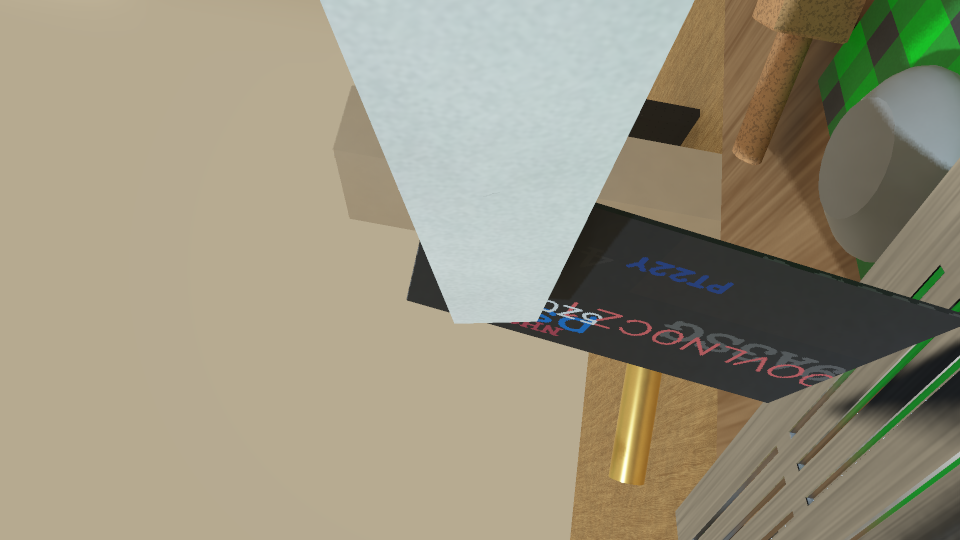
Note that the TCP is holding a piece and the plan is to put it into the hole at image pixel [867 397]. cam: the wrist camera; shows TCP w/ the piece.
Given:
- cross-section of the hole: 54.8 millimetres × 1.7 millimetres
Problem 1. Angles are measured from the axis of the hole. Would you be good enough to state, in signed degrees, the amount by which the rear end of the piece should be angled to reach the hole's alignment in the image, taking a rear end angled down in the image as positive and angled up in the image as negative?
+6°
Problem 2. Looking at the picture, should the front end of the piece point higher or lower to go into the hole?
higher
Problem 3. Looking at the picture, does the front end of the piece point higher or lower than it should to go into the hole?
lower
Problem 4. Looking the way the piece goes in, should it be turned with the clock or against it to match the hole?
Against it
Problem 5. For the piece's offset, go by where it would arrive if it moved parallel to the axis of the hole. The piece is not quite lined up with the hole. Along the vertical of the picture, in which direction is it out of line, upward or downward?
Upward
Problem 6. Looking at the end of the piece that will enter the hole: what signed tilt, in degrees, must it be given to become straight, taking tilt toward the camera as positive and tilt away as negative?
4°
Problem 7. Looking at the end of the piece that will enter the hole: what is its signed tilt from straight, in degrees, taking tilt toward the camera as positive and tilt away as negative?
-4°
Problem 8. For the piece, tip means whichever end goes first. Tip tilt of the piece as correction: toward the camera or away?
As correction, the tip should be tilted 4° toward the camera.
